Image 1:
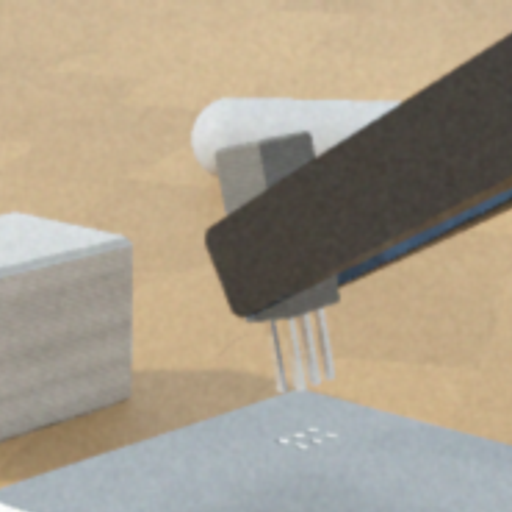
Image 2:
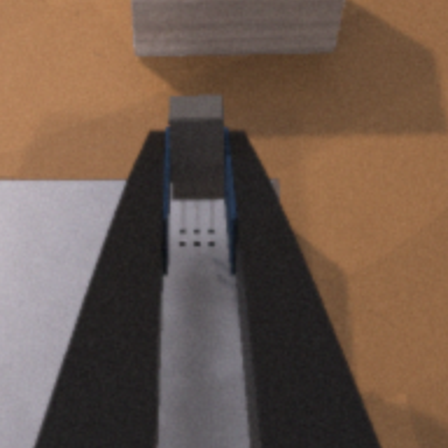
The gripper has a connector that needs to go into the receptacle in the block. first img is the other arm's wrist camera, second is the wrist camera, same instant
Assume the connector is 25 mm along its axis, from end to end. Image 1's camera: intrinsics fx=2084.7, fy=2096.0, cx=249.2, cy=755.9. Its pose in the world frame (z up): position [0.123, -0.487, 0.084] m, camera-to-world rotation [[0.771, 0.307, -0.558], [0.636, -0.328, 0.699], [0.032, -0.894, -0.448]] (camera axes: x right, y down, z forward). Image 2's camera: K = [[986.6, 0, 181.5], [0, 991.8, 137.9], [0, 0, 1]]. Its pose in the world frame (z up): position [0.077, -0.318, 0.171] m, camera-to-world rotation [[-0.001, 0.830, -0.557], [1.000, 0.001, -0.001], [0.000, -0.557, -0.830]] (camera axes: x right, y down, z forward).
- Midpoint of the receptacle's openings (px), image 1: [304, 438]
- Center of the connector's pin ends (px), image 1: [307, 385]
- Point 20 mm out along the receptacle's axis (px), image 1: [312, 251]
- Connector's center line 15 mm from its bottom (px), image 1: [280, 242]
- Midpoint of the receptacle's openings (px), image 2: [197, 236]
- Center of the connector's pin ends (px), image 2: [197, 220]
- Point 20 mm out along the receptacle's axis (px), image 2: [198, 177]
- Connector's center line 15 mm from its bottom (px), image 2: [196, 155]
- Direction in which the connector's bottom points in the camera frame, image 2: [0.02, 0.76, 0.65]
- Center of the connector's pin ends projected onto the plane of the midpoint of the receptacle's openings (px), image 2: [197, 236]
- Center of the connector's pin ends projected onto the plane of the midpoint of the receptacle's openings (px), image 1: [304, 438]
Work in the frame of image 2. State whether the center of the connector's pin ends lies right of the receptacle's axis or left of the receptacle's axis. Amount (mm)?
0.1 mm right
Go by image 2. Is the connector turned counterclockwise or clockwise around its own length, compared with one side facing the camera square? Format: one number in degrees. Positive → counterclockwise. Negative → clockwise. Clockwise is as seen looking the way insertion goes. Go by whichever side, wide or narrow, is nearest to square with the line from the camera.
-0.1
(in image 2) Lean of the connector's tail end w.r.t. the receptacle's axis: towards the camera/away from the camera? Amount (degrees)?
15.4° away
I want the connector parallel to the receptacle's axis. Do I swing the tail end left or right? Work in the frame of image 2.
Right
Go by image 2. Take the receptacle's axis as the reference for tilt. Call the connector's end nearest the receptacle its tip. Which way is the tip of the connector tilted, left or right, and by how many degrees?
Right, 1.8 degrees
